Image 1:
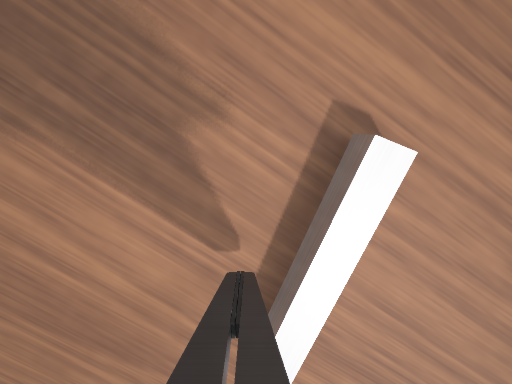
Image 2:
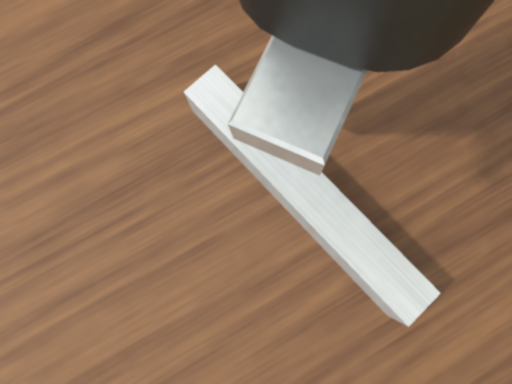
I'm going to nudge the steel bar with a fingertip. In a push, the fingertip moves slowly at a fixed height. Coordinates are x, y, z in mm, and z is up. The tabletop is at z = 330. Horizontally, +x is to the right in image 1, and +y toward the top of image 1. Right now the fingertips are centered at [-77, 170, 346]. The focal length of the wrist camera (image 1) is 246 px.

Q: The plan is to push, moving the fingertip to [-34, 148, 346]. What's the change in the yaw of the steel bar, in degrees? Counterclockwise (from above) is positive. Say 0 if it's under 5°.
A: 23
